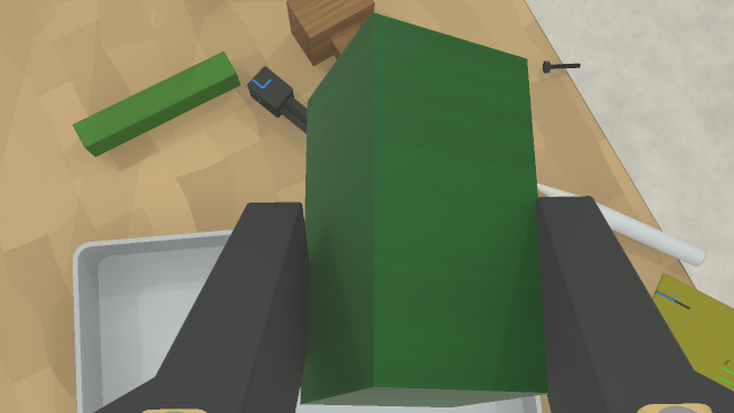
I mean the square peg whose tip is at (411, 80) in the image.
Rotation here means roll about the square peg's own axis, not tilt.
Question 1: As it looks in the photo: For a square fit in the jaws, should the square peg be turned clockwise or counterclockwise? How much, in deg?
Counterclockwise, 28.7°

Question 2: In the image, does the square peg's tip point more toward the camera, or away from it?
Away
